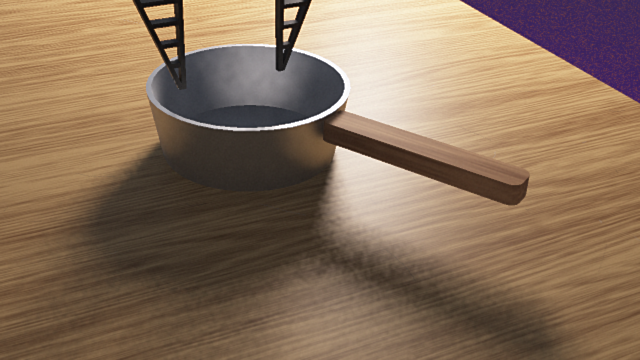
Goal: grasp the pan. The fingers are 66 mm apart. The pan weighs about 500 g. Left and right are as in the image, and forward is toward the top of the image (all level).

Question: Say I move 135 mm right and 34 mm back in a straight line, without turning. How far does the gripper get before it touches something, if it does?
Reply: All the way
